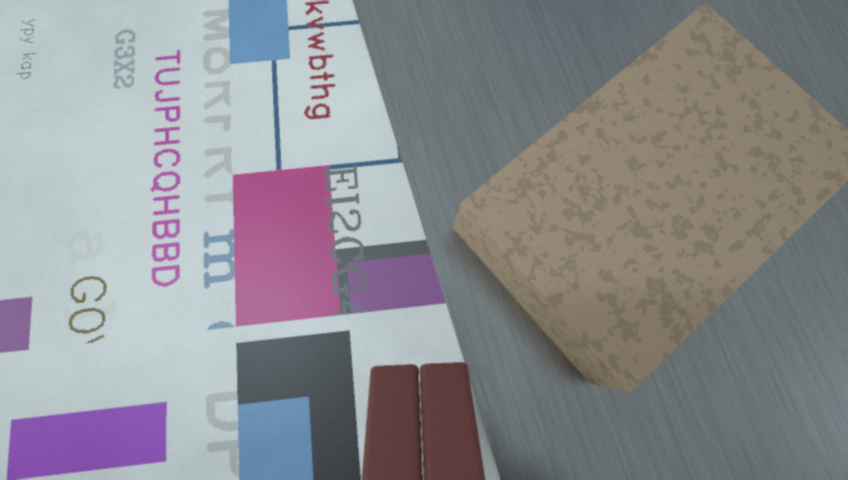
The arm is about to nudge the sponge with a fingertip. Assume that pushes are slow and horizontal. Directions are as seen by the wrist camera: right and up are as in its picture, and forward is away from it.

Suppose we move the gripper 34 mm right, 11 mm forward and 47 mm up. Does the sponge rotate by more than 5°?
Yes
